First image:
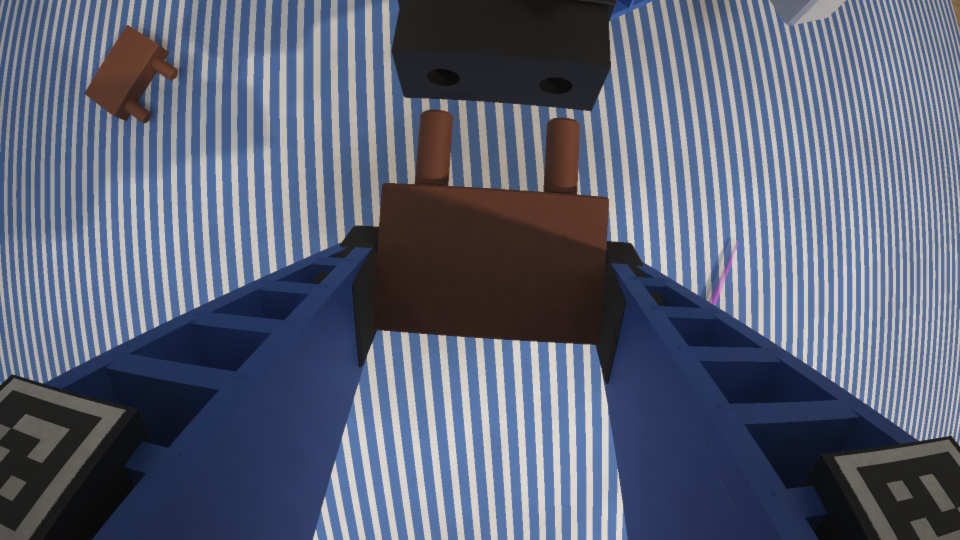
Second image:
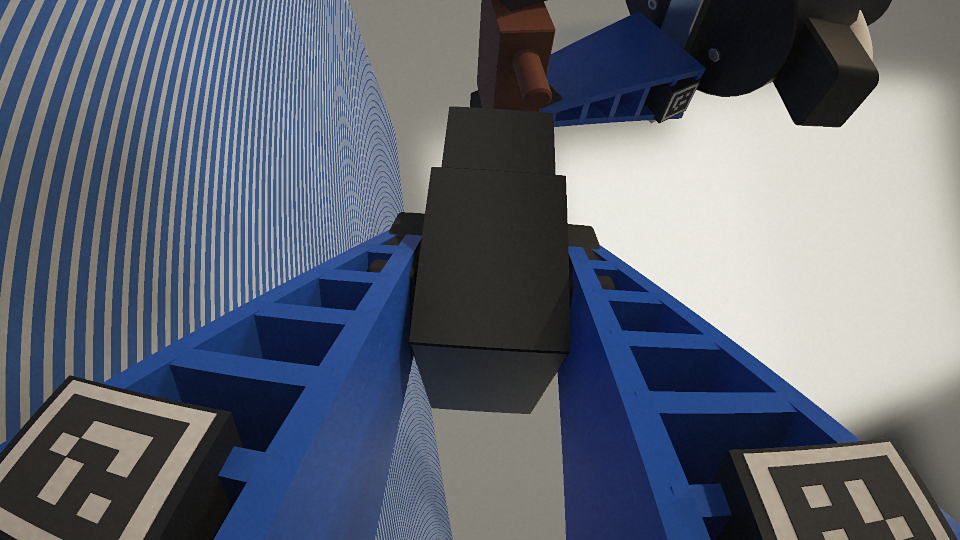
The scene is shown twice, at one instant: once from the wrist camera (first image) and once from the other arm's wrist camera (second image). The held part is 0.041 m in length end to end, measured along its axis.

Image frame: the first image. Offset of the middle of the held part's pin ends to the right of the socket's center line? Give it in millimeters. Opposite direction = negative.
0.6
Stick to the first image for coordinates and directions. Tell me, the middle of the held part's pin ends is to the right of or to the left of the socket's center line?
right
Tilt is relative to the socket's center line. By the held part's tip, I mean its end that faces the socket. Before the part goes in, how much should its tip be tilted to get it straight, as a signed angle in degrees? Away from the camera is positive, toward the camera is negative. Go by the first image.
+12°
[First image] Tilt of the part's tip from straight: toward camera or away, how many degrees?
Toward, 12°
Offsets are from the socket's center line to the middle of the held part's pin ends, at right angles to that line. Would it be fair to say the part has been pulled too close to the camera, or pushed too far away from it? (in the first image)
pulled
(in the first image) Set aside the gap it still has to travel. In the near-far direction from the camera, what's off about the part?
It's too near the camera.
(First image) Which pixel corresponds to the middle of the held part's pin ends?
[500, 116]
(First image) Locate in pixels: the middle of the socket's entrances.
[499, 81]
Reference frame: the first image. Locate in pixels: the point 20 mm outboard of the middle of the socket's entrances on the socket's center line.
[493, 167]
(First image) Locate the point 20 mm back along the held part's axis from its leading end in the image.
[493, 221]
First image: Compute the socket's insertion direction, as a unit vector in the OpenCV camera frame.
[0.07, -0.98, 0.17]
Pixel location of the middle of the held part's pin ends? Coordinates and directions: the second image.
[531, 136]
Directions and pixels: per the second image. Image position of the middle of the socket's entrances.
[495, 178]
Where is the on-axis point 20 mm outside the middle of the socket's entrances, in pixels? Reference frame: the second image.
[499, 113]
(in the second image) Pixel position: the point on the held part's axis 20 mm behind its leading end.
[515, 78]
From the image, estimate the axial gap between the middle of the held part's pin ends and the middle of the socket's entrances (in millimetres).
12.7
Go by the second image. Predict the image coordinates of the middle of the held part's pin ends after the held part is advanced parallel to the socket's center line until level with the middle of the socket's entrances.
[531, 178]
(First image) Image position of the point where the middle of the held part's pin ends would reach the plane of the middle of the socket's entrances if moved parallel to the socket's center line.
[504, 61]
